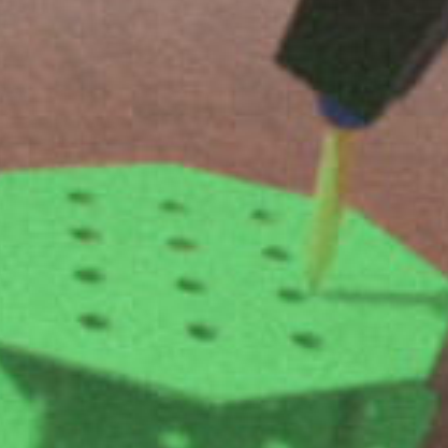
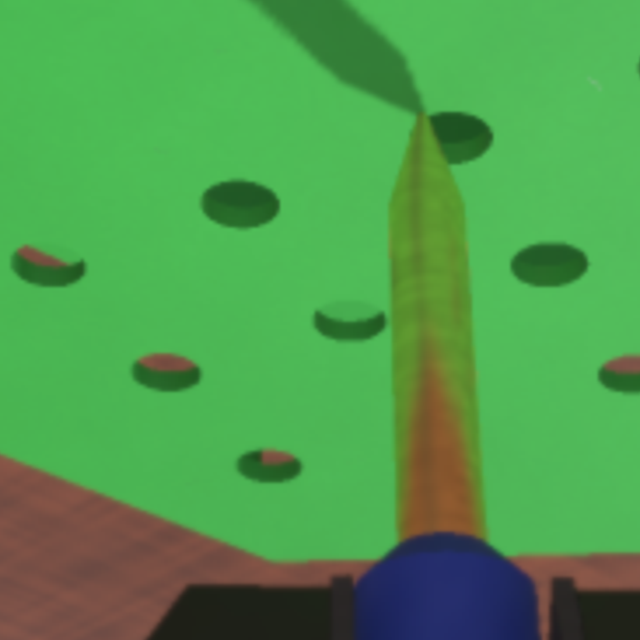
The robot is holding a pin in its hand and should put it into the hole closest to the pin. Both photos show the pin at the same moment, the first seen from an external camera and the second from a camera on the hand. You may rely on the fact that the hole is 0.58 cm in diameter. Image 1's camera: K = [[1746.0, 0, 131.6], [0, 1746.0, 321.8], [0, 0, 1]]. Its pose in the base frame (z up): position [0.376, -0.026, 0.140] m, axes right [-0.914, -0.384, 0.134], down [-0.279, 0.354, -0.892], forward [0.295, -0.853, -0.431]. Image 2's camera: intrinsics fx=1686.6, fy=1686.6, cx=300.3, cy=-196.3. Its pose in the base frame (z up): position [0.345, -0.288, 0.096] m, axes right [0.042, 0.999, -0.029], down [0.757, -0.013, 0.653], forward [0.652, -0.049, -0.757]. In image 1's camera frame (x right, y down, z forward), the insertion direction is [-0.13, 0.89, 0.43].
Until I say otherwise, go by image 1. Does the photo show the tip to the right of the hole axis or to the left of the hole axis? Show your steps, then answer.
Tip at (311, 294), hole at (293, 295)
Gap along the axis ≈ 0.2 mm
Pushed straight in, it lands at (311, 295)
Its miss has a component of 18.2 px to the right
Scale that way ≈ 6.06 px/mm
Offset = 18.2 / 6.06 = 3.0 mm
So: right
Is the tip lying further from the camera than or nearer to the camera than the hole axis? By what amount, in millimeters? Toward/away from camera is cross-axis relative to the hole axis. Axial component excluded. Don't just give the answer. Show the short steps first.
Image 1: tip at (311, 294), hole at (293, 295)
Image 2: tip at (422, 116), hole at (450, 138)
Let g be the gap along the axis, d the offset away from image 1's camera, and s the offset to the right in image 1
s ≈ 3.0 mm
In image 1 it looks 0.7 mm out along the axis: 0.92 g + 0.4 d = 0.7
In image 2 it looks -1.9 mm across the axis (right is positive): -0.98 d - 0.18 s = -1.9
Solving: g = 0.2 mm, d = 1.4 mm
So: 1.4 mm further
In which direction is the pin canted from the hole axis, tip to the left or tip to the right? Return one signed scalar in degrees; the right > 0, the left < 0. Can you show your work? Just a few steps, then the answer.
Tip at (311, 294)
20 mm back along its center line: (333, 183)
If it were straight, that would be at (333, 182)
The difference has a component of 0.6 px to the left
At about 6.24 px/mm, that's 0.6 / 6.24 = 0.1 mm
Its tail end leans asin(0.1 / 20) = 0° that way
So: 0
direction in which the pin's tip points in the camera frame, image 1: [-0.13, 0.89, 0.44]
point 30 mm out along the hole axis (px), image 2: (471, 573)
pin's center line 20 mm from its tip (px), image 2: (434, 385)
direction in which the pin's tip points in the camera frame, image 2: [0.02, -0.65, 0.76]
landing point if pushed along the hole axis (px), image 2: (422, 114)
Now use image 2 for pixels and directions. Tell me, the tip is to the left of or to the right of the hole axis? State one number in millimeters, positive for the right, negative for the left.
-1.9
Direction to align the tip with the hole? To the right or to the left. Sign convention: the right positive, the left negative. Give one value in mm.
1.9
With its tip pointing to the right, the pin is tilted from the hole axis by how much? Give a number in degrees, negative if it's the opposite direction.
-1
